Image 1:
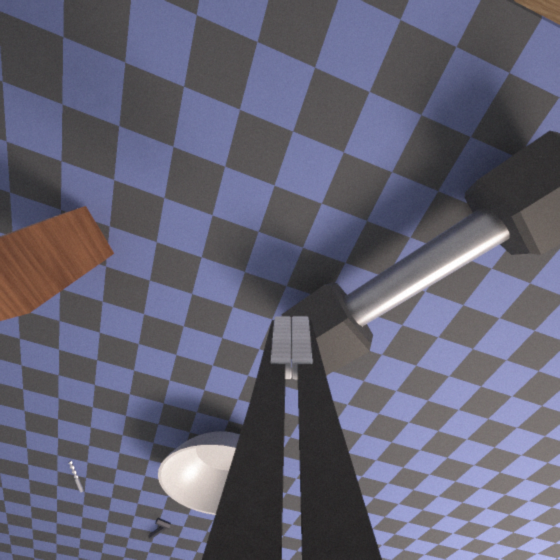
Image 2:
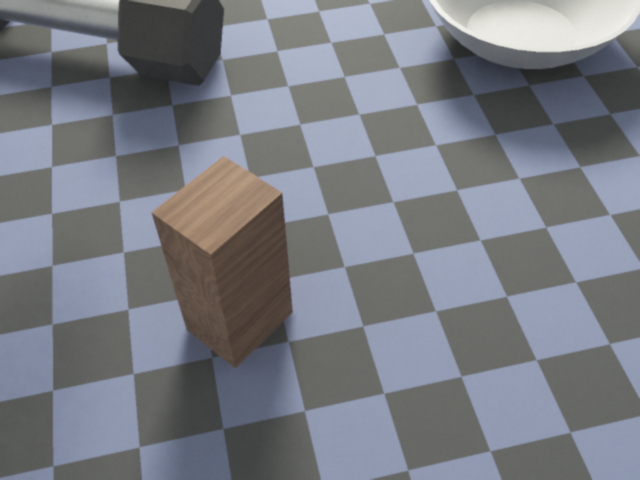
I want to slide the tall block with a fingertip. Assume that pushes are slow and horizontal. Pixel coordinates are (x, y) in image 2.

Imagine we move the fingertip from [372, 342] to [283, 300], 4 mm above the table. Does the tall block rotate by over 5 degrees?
Yes

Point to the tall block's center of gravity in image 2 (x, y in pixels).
[229, 267]
